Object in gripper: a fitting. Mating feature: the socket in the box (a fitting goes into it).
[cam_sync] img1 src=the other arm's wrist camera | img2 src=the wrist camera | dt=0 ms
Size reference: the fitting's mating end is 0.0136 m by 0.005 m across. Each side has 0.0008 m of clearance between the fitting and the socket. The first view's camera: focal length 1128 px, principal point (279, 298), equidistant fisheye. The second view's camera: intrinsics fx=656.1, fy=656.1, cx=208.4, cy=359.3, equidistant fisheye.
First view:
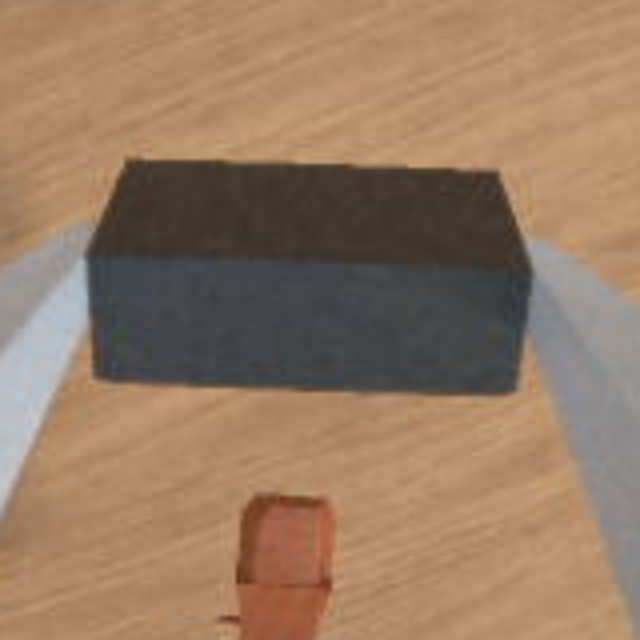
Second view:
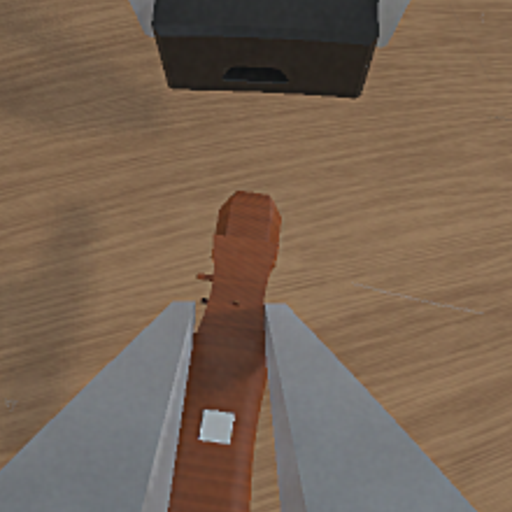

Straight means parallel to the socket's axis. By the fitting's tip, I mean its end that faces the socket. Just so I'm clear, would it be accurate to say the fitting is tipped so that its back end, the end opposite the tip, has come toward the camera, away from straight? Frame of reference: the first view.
Yes
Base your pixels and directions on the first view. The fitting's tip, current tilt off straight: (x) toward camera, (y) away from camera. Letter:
y
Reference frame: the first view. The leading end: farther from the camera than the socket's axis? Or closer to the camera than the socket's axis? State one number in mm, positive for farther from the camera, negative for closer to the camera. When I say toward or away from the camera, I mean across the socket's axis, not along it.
1
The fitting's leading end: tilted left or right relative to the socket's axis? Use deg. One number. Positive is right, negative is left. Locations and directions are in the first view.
4
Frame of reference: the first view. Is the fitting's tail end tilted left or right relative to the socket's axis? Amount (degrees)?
4 degrees left
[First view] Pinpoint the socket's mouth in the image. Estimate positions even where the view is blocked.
(290, 320)
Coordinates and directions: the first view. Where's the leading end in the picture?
(292, 501)
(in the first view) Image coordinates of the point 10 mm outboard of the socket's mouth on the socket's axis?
(288, 388)
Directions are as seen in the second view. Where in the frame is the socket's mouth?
(255, 74)
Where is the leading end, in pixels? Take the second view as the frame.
(252, 196)
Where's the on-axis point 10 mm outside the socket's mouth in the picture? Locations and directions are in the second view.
(253, 112)
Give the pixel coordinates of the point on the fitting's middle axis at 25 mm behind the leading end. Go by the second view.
(236, 302)
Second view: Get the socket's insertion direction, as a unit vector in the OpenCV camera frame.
[0.07, -0.99, 0.09]
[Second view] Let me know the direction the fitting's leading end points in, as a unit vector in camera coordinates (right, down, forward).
[0.16, -0.94, 0.29]
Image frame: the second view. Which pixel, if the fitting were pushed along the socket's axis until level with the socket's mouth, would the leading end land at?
(259, 78)
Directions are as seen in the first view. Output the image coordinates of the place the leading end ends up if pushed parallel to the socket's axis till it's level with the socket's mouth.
(297, 315)
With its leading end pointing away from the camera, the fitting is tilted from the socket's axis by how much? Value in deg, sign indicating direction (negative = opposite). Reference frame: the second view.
12
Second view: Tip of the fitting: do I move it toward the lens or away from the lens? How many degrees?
Toward the lens, 12°
